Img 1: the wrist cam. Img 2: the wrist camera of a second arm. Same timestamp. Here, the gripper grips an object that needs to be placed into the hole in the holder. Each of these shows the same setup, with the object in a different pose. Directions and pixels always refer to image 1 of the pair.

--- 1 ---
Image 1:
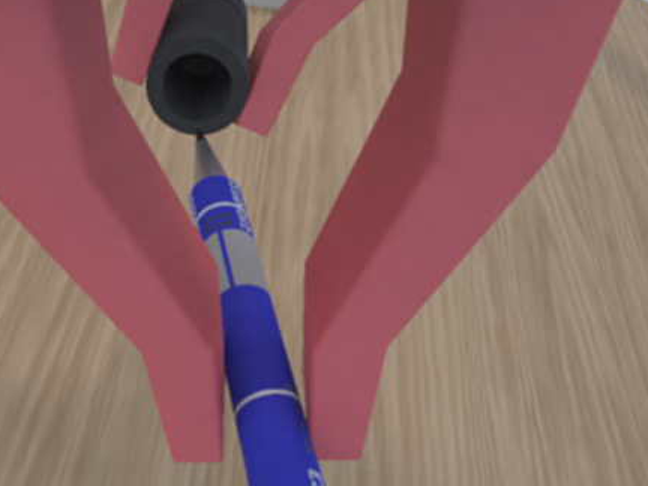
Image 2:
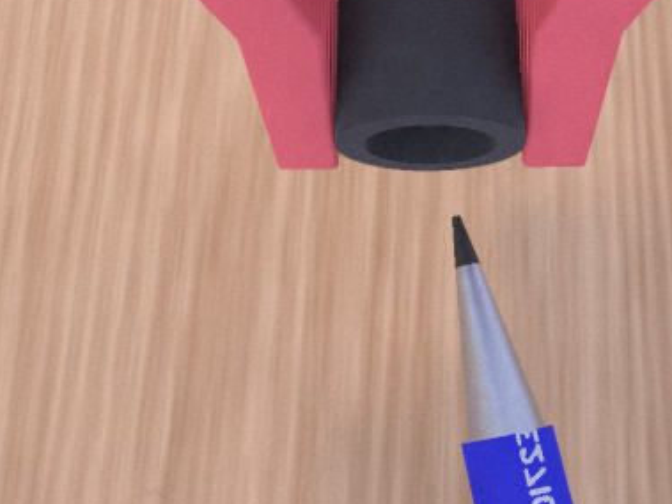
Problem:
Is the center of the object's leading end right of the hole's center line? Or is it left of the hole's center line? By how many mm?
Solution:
1.3 mm right

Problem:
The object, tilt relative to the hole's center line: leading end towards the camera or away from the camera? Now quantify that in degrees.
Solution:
4 degrees towards

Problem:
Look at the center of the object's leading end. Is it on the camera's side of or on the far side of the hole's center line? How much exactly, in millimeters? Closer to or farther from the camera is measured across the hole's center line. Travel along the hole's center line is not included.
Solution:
6.7 mm to the far side

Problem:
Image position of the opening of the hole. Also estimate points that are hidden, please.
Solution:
[197, 88]

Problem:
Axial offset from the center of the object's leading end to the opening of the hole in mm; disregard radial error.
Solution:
7.6 mm

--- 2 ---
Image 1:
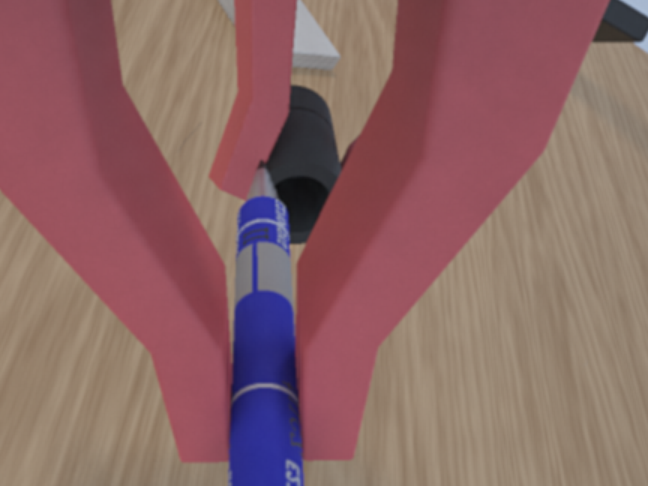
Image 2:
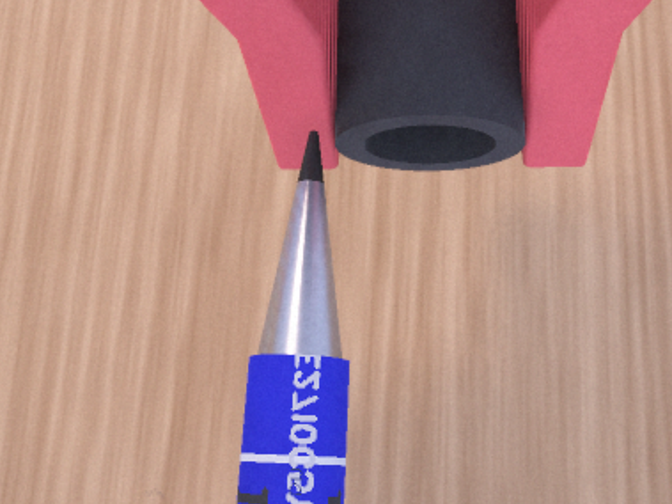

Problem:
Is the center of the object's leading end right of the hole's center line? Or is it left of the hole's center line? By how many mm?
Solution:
8.1 mm left

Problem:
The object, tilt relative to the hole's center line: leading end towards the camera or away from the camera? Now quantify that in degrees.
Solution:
2 degrees away

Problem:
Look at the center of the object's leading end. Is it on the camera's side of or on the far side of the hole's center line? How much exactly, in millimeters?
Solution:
13.2 mm to the camera's side

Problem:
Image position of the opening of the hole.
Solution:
[298, 205]

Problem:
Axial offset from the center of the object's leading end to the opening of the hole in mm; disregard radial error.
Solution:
0.2 mm
